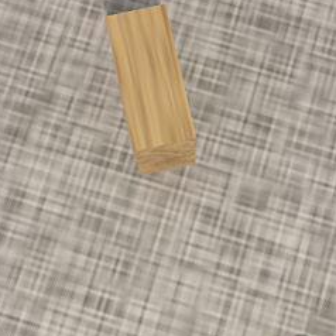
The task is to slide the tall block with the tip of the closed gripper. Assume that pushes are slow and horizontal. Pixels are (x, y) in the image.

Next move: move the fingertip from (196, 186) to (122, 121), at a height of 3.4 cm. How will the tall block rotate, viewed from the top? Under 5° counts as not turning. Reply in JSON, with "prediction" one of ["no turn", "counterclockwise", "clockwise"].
{"prediction": "clockwise"}
